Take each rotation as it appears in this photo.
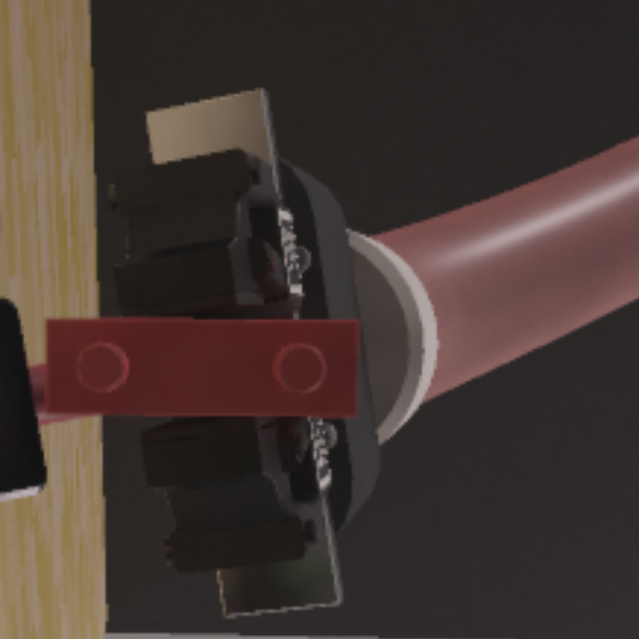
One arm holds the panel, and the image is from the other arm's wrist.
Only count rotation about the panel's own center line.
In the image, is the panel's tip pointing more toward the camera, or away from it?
Toward

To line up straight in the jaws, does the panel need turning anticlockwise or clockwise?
Anticlockwise

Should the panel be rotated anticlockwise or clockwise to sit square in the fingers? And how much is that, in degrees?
Anticlockwise, 9.6°
